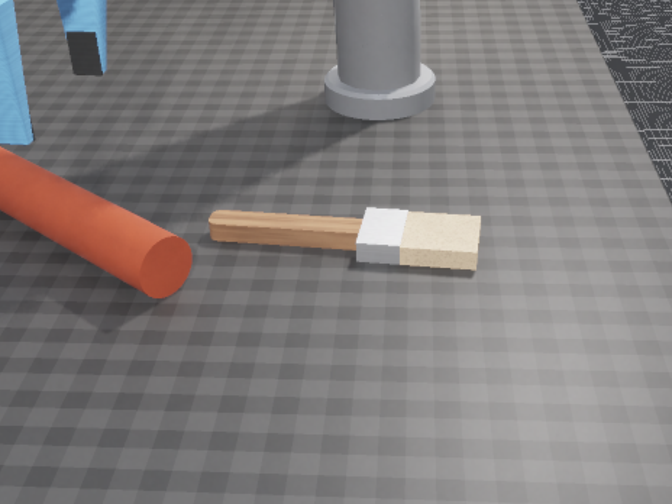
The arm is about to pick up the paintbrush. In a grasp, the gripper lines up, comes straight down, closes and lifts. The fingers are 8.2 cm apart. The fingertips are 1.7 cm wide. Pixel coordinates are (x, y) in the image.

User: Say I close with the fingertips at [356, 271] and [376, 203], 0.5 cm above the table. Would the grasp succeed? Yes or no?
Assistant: Yes
